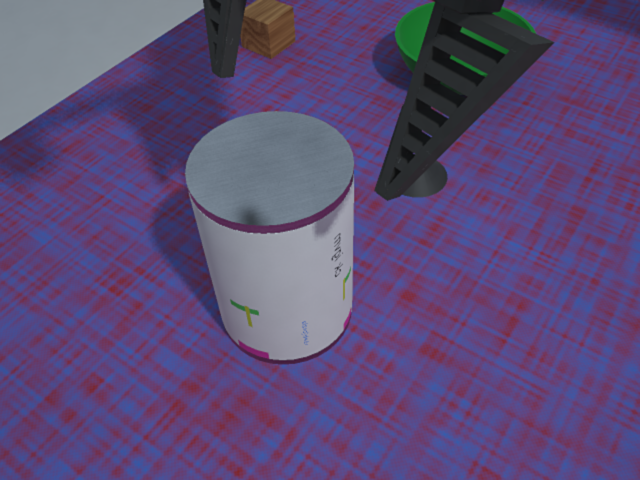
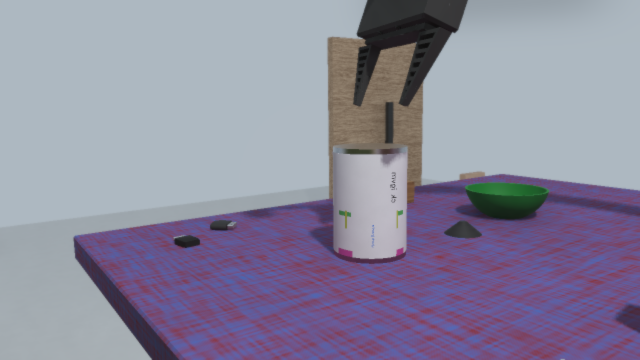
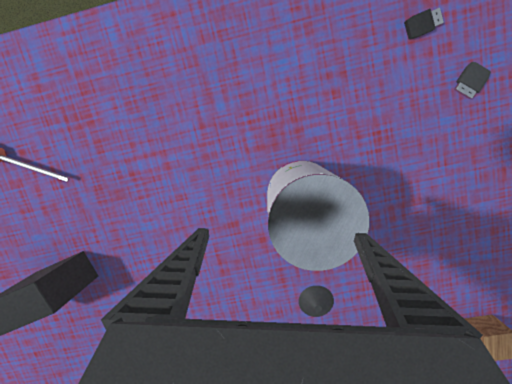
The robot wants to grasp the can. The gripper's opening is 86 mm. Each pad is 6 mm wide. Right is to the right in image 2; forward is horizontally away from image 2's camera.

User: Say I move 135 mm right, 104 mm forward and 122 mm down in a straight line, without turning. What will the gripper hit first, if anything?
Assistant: Nothing
